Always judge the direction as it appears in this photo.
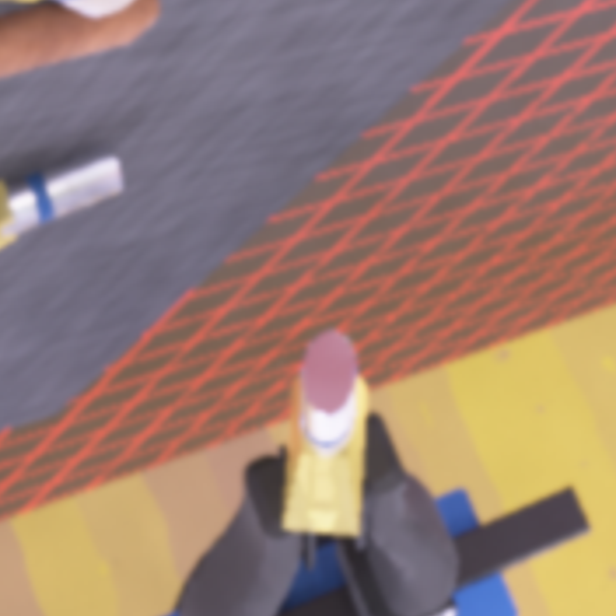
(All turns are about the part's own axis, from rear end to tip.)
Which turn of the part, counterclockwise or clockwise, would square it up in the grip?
Counterclockwise
